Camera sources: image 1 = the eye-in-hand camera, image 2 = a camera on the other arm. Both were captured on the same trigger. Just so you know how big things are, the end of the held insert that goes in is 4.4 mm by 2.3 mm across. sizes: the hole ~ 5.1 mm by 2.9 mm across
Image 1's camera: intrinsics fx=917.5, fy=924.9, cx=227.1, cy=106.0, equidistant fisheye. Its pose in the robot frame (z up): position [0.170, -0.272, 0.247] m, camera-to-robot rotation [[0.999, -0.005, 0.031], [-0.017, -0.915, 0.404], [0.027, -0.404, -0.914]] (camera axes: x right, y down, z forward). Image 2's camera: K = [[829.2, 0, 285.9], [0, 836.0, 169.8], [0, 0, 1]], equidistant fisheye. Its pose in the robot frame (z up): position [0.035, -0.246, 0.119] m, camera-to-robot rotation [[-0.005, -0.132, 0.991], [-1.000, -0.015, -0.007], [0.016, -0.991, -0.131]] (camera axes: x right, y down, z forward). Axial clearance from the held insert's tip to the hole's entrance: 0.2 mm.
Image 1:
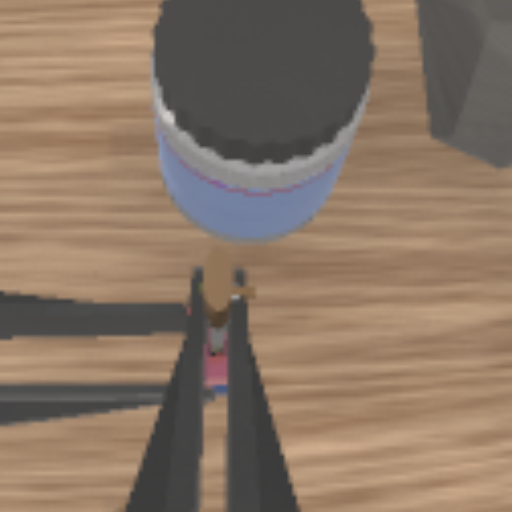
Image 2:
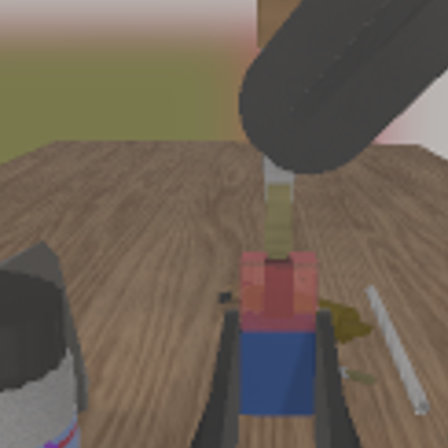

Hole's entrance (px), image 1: (216, 342)
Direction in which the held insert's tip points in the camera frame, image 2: [-0.02, 0.99, 0.14]
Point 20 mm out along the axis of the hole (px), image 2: (280, 142)
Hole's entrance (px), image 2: (278, 259)
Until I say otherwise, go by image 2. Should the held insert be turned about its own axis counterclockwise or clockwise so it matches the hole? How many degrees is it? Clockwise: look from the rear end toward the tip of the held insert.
Can't tell exactly from this view: probably between 27° clockwise and 11° counterclockwise. A closer look or another angle would help.
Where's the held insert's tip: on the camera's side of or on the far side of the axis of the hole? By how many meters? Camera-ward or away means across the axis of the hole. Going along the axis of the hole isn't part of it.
0.0000 m
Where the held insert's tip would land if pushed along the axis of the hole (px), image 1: (216, 341)
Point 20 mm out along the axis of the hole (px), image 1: (217, 321)
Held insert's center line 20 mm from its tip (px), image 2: (279, 141)
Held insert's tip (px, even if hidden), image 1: (216, 341)
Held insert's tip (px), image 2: (278, 258)
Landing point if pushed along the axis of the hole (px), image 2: (277, 259)
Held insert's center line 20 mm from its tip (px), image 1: (217, 320)
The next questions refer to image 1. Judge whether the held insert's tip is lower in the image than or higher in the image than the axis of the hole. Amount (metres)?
0.0002 m higher
